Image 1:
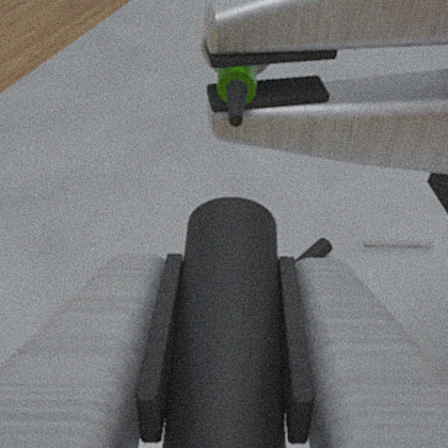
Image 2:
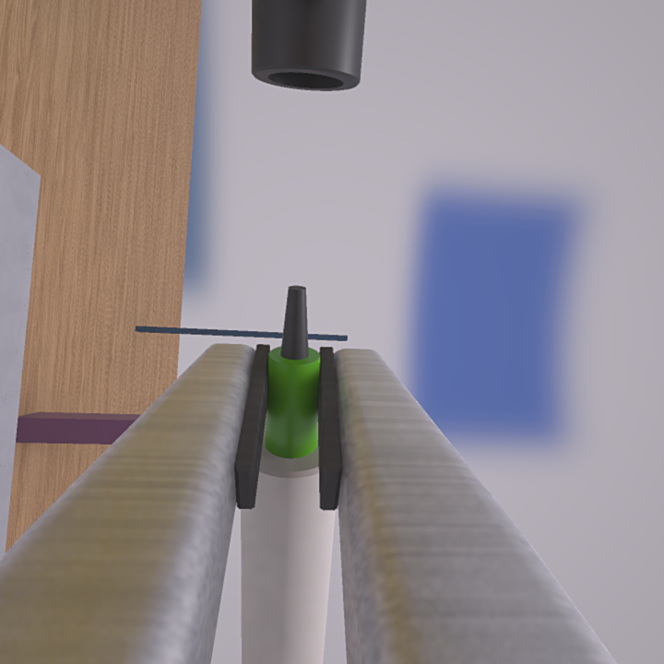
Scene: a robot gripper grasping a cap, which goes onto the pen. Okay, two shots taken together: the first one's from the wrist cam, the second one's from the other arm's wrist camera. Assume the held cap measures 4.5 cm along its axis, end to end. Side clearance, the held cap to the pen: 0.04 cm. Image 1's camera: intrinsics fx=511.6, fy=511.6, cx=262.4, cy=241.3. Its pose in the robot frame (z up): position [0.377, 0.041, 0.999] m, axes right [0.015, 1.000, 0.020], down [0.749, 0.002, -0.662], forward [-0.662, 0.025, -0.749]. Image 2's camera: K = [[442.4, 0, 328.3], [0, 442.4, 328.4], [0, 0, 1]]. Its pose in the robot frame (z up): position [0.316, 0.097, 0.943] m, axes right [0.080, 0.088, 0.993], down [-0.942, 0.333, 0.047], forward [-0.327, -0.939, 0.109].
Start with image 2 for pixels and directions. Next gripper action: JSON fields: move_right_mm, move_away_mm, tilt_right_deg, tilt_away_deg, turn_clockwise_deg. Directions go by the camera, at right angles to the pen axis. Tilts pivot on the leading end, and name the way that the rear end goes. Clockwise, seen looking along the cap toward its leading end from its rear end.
{"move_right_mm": -0.1, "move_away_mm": 0.0, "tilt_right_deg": 0, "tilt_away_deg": 0, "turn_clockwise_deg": 0}
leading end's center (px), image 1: (232, 227)
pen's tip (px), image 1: (235, 121)
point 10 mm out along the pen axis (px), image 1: (234, 158)
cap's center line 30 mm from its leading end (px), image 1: (224, 438)
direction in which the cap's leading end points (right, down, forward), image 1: [-0.01, -0.76, 0.65]
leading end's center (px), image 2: (306, 81)
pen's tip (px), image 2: (297, 287)
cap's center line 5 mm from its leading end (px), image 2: (308, 31)
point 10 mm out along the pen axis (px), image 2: (300, 212)
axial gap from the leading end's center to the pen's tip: 25 mm
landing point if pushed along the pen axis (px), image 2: (297, 287)
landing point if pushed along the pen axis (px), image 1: (235, 120)
